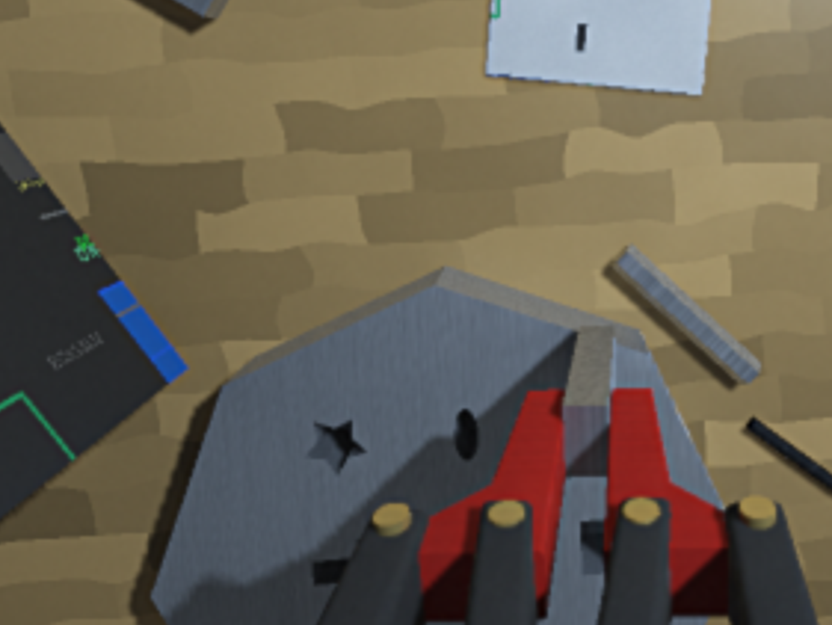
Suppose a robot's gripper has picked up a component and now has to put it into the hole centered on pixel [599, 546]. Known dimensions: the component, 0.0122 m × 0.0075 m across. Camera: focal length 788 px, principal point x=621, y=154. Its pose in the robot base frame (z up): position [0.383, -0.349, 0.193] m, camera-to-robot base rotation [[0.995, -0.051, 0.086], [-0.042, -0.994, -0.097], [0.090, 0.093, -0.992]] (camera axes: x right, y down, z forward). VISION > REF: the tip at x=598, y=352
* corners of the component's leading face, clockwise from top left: x=580, y=325, x=614, y=324, x=616, y=379, x=581, y=380
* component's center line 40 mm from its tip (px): x=587, y=436
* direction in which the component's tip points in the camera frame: [0.01, -0.10, 1.00]
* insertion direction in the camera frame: [-0.09, -0.09, 0.99]
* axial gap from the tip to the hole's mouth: 1.8 mm
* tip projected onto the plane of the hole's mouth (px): x=597, y=349
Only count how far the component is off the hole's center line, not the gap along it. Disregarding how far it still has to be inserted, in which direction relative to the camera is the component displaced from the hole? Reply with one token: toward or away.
toward
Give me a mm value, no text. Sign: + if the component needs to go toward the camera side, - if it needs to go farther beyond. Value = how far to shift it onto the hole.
-45.2
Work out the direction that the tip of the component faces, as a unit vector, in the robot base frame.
[0.11, 0.00, -0.99]
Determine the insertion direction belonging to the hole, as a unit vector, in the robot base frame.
[0.00, 0.00, -1.00]
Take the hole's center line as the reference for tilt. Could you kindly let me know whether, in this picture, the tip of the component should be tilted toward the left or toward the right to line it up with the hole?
The tip should be tilted toward the left.
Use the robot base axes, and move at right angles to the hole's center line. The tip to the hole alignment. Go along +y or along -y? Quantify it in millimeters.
-y, 45.5 mm
